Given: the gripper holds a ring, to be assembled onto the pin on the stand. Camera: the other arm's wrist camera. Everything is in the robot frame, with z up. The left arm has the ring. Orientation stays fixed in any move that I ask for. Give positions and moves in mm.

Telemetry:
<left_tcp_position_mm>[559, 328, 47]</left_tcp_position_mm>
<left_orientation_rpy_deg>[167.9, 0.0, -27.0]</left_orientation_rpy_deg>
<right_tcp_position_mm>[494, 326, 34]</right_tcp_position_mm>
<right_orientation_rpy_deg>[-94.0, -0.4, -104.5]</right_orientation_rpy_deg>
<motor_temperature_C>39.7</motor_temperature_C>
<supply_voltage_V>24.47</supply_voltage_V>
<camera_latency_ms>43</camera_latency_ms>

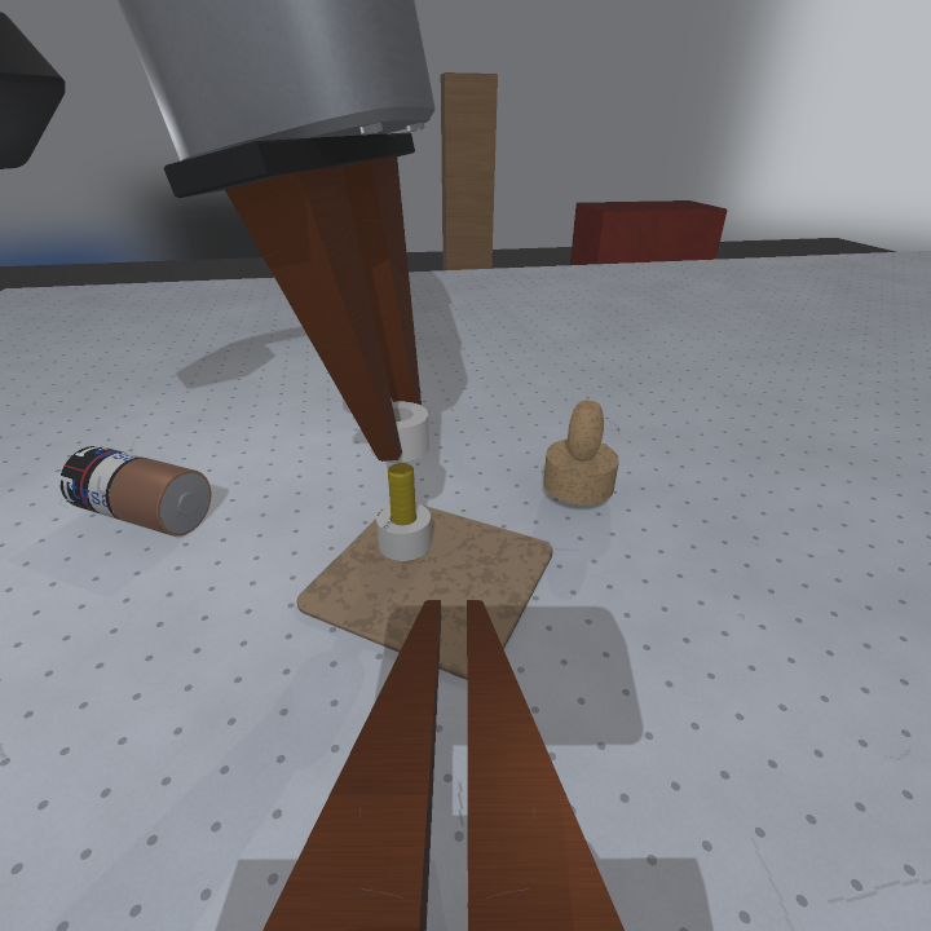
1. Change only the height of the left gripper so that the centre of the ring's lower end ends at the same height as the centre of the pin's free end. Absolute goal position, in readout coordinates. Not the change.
[559, 328, 39]

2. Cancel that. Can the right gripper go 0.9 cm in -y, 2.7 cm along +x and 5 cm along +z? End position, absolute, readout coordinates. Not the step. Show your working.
Now at [494, 326, 34]
Move by [27, -9, 50]
x: 494 + 27 = 521
y: 326 - 9 = 317
z: 34 + 50 = 84
Final answer: [521, 317, 84]

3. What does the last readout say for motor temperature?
39.7 C
